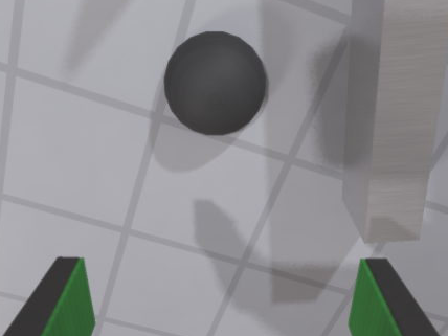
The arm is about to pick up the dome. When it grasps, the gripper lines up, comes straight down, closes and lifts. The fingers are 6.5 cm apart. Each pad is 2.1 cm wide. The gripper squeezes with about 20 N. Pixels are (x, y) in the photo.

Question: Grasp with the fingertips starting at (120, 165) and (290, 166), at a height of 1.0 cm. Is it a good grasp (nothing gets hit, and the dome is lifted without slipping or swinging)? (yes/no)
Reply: no
